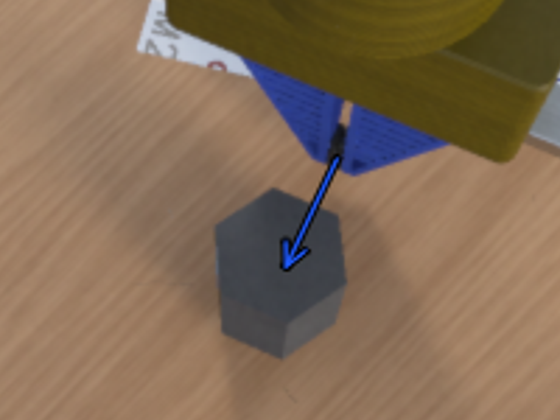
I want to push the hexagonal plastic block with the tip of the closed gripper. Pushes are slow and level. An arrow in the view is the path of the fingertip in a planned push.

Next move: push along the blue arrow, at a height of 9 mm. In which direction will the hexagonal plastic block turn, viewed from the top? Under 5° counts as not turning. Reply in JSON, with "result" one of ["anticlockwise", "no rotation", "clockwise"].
{"result": "no rotation"}

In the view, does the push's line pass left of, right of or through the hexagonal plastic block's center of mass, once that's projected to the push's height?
Through it

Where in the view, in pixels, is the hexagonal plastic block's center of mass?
(277, 277)

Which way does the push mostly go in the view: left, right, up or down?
down
